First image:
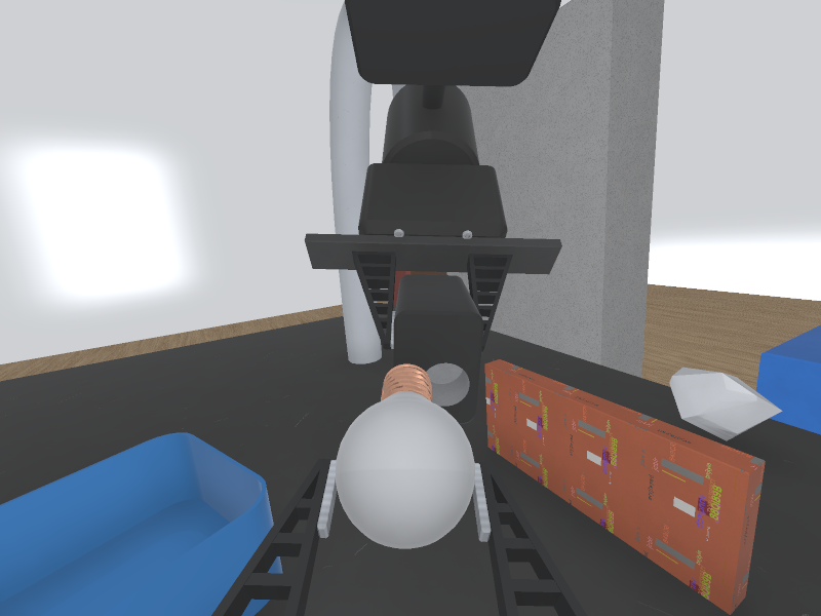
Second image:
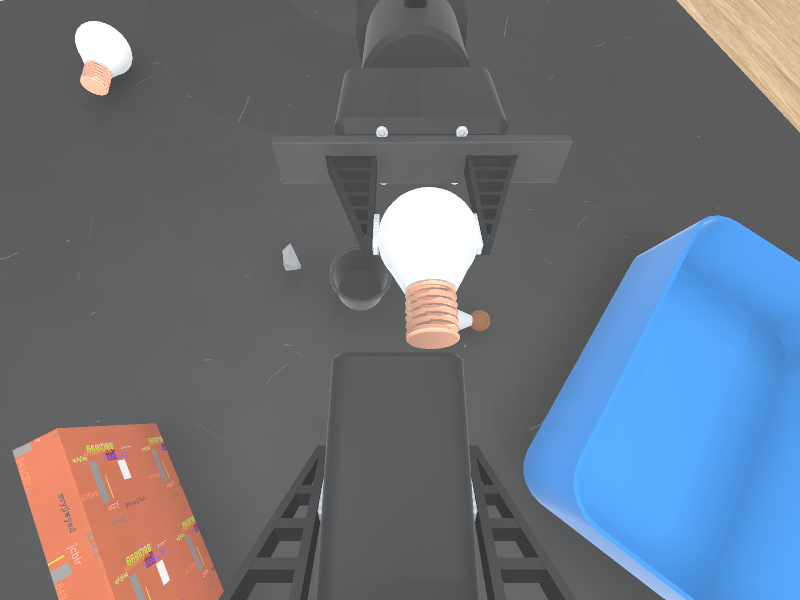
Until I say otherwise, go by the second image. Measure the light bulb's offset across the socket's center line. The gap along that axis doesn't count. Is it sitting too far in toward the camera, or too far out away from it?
Too far in toward the camera
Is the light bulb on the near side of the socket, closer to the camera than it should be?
Yes
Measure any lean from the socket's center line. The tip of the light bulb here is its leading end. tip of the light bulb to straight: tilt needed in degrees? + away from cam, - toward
+4.0°
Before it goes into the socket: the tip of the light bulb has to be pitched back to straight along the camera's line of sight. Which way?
Away from the lens
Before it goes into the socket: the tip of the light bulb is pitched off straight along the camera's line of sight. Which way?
Toward the lens
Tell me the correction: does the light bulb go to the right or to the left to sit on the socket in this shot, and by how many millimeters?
To the left, 14 millimeters
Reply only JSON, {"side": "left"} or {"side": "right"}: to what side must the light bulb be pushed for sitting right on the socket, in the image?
{"side": "left"}
